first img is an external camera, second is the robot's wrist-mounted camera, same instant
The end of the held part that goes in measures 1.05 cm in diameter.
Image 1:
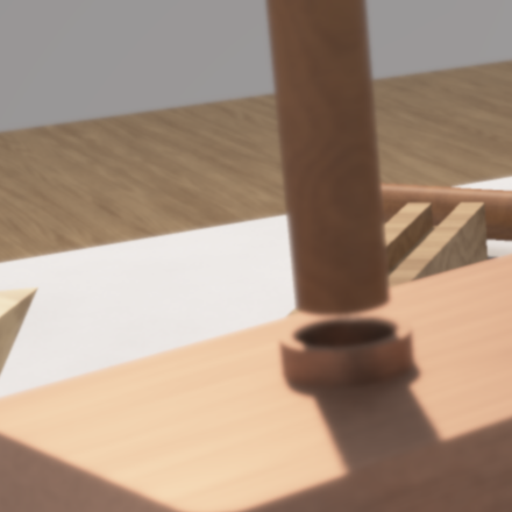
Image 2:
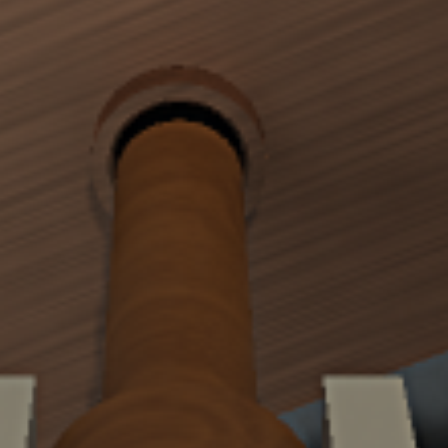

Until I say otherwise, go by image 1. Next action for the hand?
It's lined up and straight, so push it straight in.
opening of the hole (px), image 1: (345, 331)
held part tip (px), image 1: (342, 302)
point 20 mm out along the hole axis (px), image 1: (329, 154)
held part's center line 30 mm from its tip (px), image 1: (318, 30)
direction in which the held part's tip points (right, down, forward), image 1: [0.05, 0.94, 0.33]
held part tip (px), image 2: (179, 180)
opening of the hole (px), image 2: (178, 165)
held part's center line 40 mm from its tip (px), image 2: (179, 411)
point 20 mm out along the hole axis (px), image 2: (178, 265)
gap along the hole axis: 3.3 mm
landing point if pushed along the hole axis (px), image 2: (179, 164)
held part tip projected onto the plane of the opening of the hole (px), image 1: (345, 331)
